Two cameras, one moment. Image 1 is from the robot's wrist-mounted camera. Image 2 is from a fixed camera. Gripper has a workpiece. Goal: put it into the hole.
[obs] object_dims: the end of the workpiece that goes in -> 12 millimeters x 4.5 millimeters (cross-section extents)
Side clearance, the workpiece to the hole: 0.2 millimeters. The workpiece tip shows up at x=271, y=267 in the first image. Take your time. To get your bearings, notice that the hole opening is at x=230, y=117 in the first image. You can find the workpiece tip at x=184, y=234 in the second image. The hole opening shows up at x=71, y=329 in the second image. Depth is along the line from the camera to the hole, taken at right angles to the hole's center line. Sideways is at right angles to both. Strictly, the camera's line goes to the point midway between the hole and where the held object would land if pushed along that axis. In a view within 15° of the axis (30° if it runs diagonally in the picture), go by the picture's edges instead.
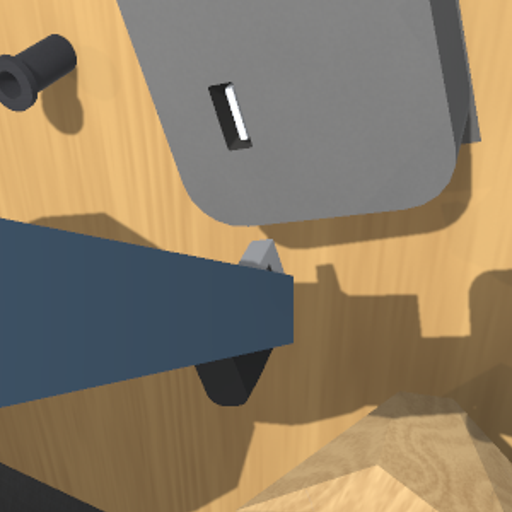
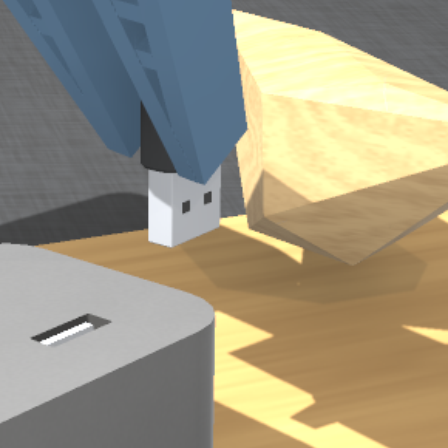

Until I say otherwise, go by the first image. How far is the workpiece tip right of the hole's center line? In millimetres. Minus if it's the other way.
20.2

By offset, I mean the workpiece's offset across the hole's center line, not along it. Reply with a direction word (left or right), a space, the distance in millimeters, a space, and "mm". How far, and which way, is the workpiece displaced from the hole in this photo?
right 20.2 mm

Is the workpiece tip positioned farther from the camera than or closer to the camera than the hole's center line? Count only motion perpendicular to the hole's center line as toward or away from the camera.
farther

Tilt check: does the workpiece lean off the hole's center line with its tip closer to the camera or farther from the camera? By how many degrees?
0°
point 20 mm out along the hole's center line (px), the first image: x=190, y=169
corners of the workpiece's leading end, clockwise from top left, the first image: x=250, y=240, x=273, y=237, x=292, y=292, x=269, y=294
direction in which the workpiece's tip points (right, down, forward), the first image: [0.31, -0.57, 0.76]
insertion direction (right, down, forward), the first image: [0.31, -0.57, 0.76]
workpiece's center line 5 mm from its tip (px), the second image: x=184, y=203
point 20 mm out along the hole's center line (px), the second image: x=68, y=197
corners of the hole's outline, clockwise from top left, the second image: x=28, y=338, x=88, y=313, x=113, y=321, x=53, y=347
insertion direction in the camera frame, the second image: [0.07, 0.94, 0.34]
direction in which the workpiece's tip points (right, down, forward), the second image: [0.07, 0.93, 0.35]
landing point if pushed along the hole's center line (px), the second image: x=183, y=274
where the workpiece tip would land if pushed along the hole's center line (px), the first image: x=281, y=248
